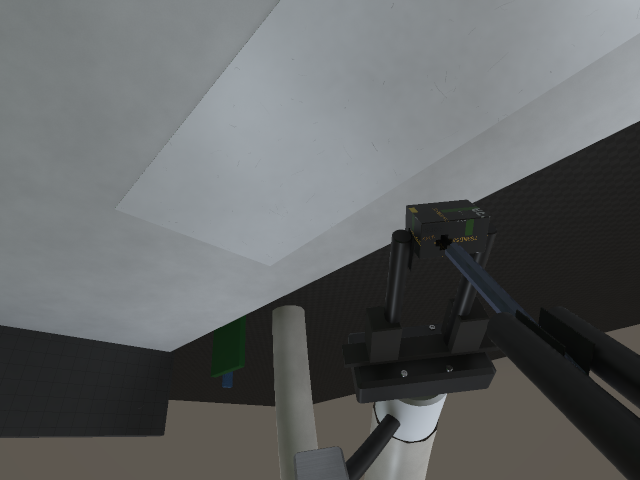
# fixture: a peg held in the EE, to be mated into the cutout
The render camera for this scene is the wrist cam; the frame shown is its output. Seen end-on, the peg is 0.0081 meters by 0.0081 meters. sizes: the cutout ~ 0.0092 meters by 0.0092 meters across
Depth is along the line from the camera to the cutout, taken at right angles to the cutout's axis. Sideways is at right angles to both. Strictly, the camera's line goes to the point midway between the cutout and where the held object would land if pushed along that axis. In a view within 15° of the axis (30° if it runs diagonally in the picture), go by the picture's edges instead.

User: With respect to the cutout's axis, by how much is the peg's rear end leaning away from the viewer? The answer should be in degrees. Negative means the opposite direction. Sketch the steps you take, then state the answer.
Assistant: If it were straight, the peg would be seen about 37° from end-on
It's seen about 43° from end-on
Its rear end leans 43 - 37 = 6° away from the viewer, so its tip points toward the viewer
Final answer: 6
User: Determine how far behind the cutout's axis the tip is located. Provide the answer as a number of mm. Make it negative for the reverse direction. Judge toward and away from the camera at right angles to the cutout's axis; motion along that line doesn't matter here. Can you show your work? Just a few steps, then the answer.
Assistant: Tip at (452, 249), cutout at (443, 242)
Gap along the axis ≈ 11.3 mm
Pushed straight in, it lands at (444, 240)
Its miss has a component of 1.8 px toward the viewer
Scale that way ≈ 1.56 px/mm
Offset = 1.8 / 1.56 = 1.2 mm
Final answer: -1.2
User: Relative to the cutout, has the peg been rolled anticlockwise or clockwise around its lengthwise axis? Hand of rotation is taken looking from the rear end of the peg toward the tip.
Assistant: anticlockwise
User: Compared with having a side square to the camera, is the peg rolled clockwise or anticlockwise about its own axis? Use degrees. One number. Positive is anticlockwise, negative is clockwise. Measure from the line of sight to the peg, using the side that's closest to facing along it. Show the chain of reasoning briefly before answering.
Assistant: Across its tip, its midline runs from (445, 251) to (460, 247)
Square to the camera, that would run from (446, 254) to (459, 244)
So it's rolled about 33° clockwise
Final answer: -33
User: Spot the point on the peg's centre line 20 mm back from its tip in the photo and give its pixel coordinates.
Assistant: (473, 272)
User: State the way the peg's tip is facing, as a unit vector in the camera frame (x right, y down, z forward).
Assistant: [-0.16, -0.49, 0.85]
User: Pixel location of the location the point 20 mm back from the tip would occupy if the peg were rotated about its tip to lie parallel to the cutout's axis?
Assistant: (470, 269)
